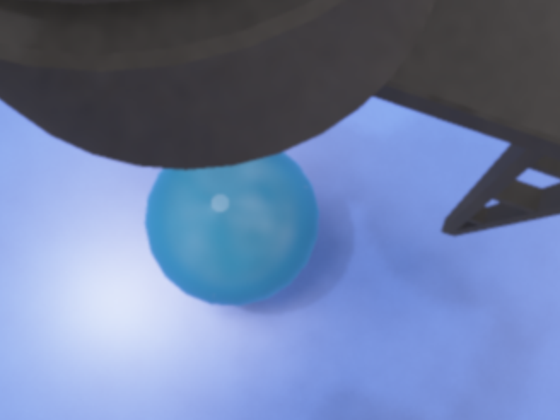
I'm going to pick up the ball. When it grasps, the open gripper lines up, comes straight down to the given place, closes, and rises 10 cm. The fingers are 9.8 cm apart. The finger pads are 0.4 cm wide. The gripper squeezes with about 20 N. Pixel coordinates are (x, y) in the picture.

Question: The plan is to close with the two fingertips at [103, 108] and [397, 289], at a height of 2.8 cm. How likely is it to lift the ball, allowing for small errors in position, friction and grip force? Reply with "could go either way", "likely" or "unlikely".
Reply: likely
